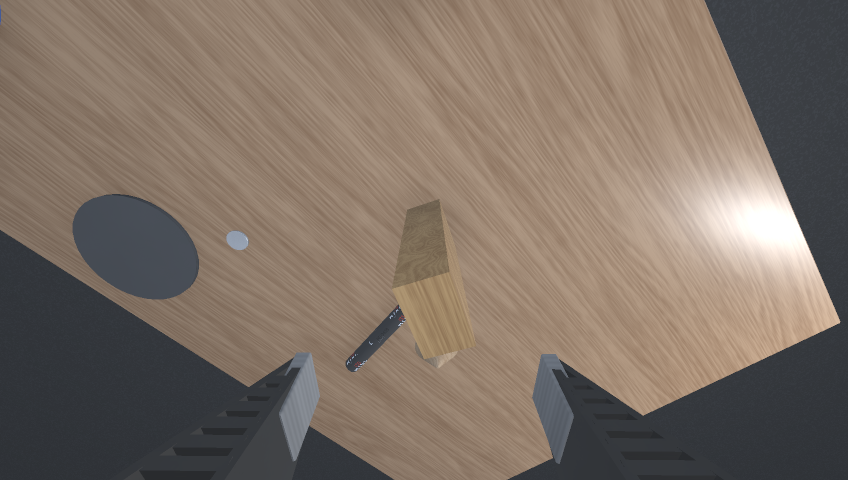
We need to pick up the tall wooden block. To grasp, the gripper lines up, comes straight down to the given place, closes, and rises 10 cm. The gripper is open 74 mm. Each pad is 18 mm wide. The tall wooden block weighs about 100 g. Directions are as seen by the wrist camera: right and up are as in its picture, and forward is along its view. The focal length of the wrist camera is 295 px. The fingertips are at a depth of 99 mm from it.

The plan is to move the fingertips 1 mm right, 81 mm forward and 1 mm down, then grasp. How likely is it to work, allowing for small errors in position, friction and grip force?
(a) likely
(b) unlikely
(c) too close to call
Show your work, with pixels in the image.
Open fingertips: (366, 316) and (488, 317)
Their height above the table: 97 mm
Way in: clear.
The fingers overlap it by 26 mm from their tips.
Width at the pads: 34 mm
Once gripped, the pads press on it head-on.
Weight: about 100 g
Center of mass: (433, 261), 20 mm horizontally from the middle of where it's gripped
The pads can hold that.
Answer: a

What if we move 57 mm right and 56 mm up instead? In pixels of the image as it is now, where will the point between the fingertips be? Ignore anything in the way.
(594, 208)

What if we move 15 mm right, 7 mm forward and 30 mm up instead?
(466, 282)

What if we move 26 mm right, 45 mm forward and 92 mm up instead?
(479, 145)

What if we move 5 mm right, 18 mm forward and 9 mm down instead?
(437, 377)

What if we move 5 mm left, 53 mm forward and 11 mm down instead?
(415, 349)

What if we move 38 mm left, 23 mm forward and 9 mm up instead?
(334, 328)

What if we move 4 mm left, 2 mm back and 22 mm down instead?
(414, 443)

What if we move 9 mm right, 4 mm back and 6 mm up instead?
(454, 363)
